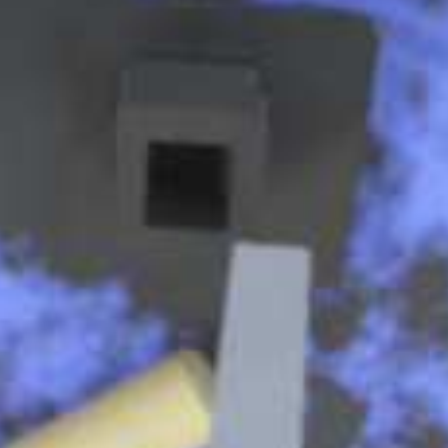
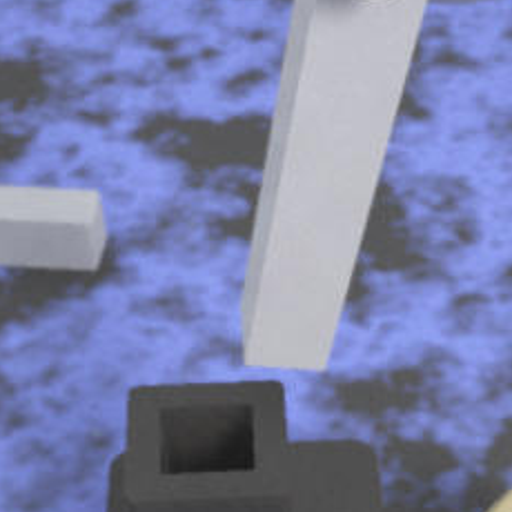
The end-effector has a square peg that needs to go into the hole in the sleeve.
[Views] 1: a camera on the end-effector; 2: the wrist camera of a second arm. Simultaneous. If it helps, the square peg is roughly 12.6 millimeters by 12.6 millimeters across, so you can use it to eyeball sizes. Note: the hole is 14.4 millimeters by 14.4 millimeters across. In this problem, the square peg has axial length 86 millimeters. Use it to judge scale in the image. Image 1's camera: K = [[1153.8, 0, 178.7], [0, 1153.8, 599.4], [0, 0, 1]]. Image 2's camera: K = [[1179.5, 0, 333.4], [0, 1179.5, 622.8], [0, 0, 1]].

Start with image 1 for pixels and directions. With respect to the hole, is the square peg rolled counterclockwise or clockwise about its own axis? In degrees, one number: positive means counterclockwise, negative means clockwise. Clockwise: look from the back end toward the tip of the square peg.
2
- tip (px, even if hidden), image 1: (269,277)
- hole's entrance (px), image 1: (188,187)
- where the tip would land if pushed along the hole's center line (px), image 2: (282,370)
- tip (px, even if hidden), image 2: (281,341)
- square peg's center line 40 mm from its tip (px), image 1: (256,421)
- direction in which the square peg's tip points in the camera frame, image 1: [0.10, -0.72, 0.68]
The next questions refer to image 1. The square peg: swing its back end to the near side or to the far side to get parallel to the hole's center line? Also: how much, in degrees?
near side, 9°
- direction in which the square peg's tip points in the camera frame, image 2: [-0.20, 0.51, 0.84]
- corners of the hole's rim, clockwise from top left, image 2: (160,407), (252,403), (255,470), (159,474)
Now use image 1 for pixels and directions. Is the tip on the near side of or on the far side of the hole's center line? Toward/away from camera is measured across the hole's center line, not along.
far side
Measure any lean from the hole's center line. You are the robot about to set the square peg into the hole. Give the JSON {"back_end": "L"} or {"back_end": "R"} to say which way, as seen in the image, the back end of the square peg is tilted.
{"back_end": "L"}
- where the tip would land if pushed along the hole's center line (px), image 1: (267,264)
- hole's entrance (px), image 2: (207,438)
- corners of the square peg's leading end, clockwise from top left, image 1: (239,245), (304,250), (298,307), (235,302)
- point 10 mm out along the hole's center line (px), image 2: (201,389)
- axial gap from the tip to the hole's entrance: 6 mm
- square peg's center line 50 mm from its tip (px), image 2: (345,53)
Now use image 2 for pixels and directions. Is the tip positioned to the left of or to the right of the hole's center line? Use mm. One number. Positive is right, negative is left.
13
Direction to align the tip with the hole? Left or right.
left
